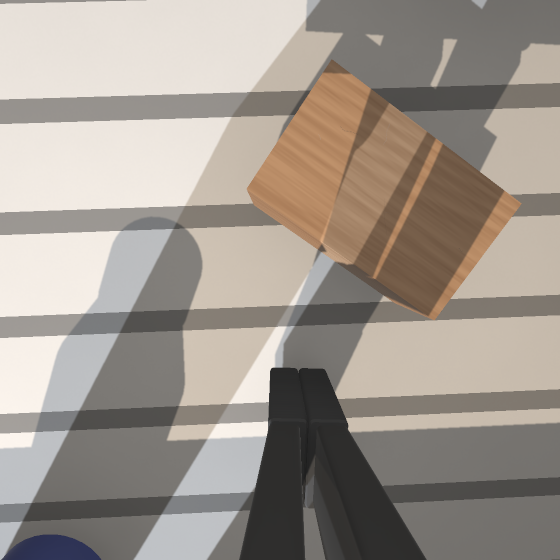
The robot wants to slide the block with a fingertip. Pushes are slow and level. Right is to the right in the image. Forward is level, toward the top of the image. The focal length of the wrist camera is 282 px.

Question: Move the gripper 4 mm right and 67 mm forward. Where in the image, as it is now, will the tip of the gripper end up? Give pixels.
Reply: (310, 214)

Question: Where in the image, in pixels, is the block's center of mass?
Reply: (369, 204)

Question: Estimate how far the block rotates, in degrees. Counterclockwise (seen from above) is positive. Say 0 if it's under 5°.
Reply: -30

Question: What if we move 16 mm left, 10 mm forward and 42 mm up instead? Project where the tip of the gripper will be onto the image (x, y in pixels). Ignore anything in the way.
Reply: (236, 459)

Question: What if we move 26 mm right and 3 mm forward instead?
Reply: (368, 392)

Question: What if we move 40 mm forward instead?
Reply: (297, 292)
